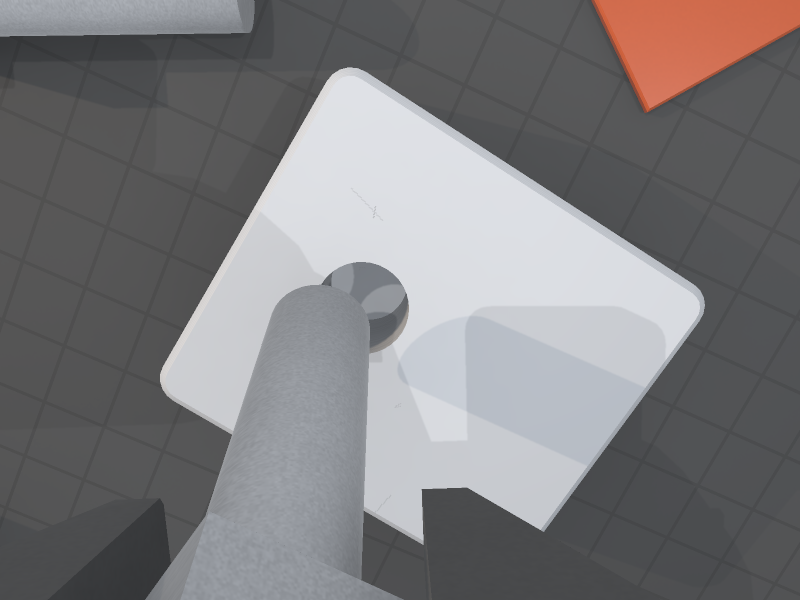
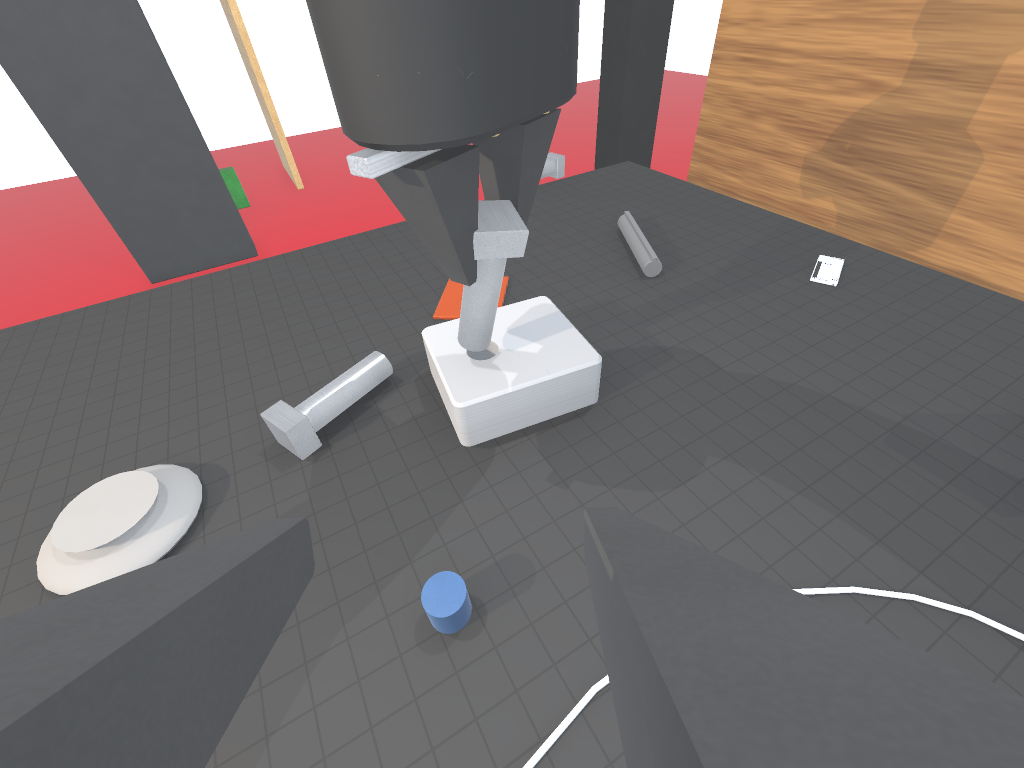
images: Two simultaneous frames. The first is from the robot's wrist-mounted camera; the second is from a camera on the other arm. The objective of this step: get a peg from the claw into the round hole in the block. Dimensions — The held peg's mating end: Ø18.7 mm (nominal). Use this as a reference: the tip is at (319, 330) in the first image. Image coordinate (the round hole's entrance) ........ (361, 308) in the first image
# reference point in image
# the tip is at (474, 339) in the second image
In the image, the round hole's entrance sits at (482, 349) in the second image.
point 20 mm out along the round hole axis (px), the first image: (355, 331)
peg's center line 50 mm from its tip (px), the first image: (283, 535)
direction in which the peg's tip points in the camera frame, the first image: [-0.01, -0.45, 0.89]
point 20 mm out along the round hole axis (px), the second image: (478, 322)
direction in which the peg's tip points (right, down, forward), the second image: [-0.17, 0.62, 0.76]
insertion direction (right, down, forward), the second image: [0.06, 0.73, 0.68]
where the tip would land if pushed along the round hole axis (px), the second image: (476, 357)
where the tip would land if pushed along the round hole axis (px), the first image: (327, 315)

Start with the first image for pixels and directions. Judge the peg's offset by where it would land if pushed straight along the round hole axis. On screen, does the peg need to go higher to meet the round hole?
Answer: Yes

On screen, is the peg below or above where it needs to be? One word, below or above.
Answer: below

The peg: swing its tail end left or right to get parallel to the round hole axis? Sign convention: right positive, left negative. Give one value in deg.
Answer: -1

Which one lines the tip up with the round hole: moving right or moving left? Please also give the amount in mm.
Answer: right, 7 mm

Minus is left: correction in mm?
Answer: 7 mm

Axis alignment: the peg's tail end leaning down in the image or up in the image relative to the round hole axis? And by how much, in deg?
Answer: down, 15°

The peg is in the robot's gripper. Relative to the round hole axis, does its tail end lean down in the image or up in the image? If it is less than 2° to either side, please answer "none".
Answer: down
